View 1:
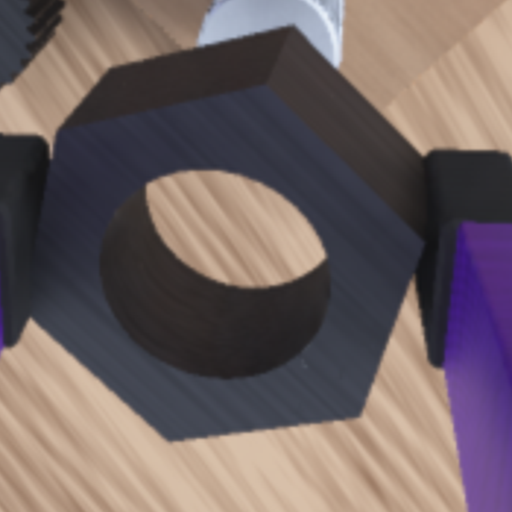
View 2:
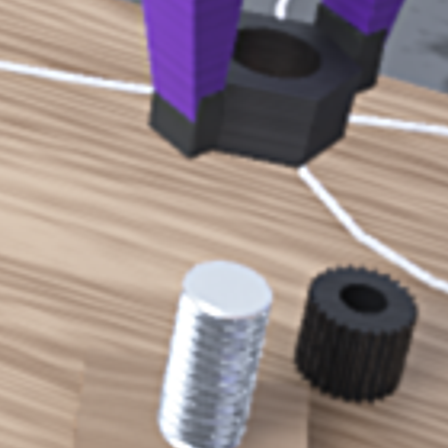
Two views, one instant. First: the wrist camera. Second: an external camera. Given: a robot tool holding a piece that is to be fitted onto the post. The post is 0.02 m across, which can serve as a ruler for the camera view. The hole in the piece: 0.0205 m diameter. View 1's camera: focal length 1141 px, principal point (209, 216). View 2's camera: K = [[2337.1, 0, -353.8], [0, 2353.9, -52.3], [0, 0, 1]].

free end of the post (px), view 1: (266, 55)
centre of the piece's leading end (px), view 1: (245, 197)
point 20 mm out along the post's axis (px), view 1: (253, 105)
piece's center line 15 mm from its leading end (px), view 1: (217, 268)
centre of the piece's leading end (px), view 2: (255, 121)
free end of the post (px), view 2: (228, 287)
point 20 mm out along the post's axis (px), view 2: (243, 215)
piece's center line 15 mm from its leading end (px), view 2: (270, 60)
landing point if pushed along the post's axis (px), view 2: (221, 288)
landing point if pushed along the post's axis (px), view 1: (278, 59)

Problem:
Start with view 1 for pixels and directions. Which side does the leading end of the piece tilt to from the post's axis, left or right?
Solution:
right

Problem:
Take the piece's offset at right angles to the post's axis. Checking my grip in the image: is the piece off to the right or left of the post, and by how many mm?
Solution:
Right, 1.6 mm

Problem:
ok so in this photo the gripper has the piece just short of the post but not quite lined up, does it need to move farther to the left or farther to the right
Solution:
farther to the left

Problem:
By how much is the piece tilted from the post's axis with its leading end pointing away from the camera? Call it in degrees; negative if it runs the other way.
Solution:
-2

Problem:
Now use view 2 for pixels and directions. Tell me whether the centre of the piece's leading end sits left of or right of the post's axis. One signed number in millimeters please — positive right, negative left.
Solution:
-1.4

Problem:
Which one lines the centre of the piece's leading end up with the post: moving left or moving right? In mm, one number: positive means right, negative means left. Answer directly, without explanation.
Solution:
+1.4
